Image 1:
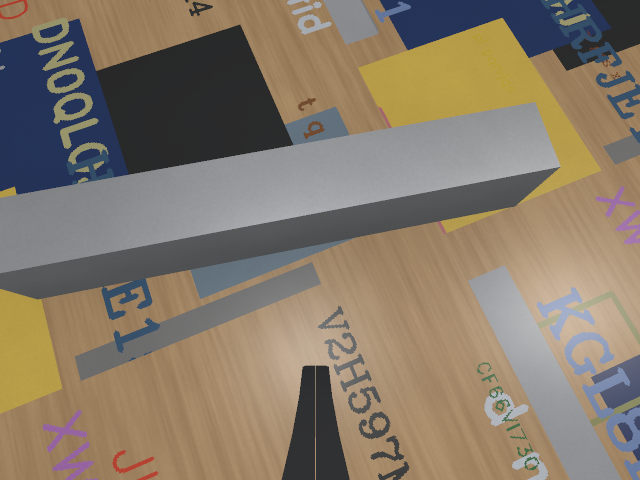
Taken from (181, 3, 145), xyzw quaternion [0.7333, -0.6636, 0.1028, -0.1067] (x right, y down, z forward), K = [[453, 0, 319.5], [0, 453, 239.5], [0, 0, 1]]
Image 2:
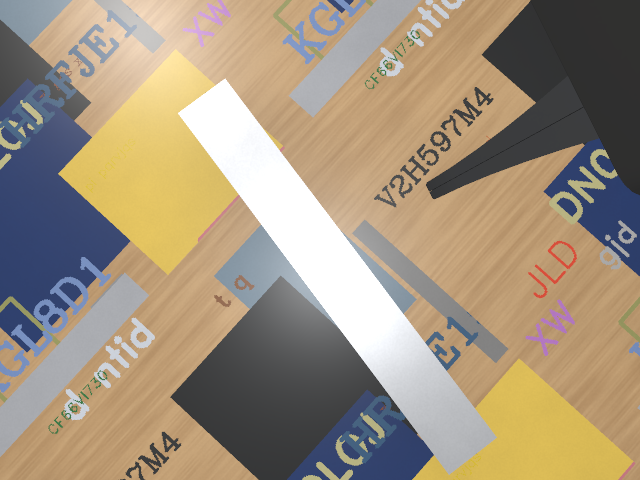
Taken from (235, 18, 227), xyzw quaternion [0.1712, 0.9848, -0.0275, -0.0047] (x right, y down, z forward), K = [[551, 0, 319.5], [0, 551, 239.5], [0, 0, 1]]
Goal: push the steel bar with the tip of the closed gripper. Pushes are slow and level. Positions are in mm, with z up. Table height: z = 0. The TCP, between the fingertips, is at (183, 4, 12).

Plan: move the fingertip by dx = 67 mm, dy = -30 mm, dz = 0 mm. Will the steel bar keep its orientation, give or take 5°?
No.

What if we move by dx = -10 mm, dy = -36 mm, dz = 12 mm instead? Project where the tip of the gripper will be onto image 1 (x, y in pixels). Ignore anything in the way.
(456, 427)

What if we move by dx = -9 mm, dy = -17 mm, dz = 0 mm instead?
(375, 411)
